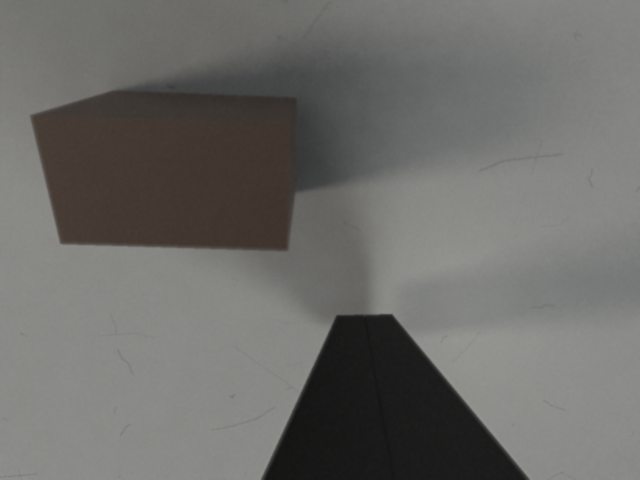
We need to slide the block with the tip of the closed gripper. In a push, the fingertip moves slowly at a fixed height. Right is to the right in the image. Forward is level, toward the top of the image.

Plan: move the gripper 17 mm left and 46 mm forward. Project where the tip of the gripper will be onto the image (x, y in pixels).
[283, 141]

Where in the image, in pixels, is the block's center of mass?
[191, 162]

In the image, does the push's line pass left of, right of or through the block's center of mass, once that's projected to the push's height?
Right of it

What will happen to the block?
It slides, and turns counterclockwise by about 45° (seen from above).
